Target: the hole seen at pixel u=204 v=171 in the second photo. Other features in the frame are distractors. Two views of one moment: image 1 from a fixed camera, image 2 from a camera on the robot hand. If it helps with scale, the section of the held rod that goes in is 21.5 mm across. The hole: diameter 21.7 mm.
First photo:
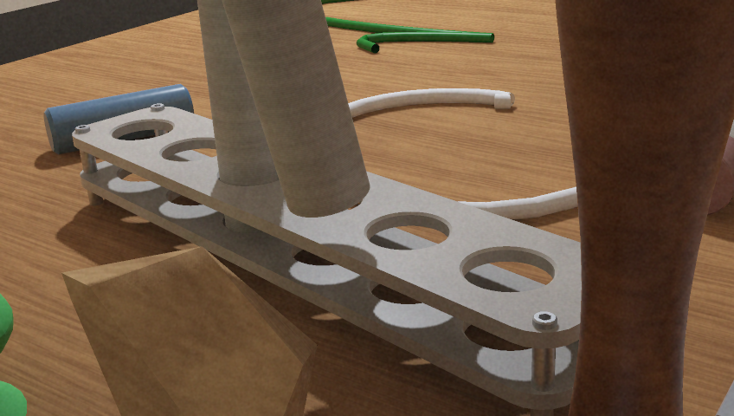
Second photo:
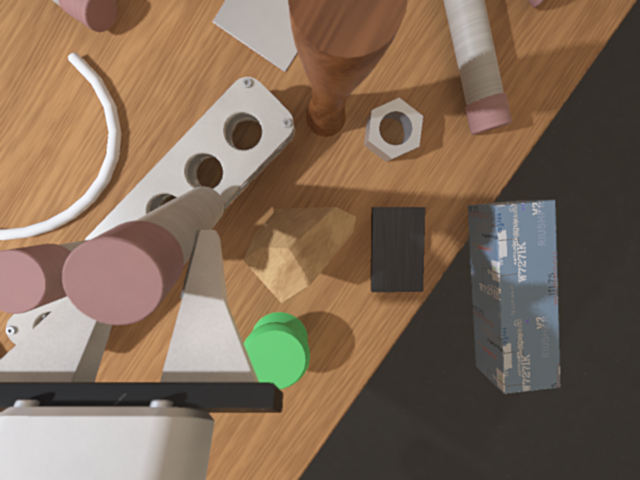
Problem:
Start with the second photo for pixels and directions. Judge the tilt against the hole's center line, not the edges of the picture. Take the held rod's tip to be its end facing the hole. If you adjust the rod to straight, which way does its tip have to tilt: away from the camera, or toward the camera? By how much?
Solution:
Toward the camera, 7 degrees
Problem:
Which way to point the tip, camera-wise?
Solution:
Toward the camera.
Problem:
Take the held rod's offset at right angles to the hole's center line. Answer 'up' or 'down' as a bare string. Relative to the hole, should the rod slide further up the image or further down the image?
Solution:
up
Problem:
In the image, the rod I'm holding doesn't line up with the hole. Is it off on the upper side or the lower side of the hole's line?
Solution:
lower
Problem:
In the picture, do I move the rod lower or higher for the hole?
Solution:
Move it higher in the picture.
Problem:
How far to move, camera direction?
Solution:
6 mm away from the camera.
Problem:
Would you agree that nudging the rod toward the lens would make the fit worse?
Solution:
Yes
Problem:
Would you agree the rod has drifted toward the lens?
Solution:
Yes
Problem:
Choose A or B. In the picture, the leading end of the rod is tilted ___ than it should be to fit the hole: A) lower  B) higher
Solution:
B
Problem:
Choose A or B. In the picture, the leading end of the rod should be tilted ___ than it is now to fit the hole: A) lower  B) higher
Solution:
A
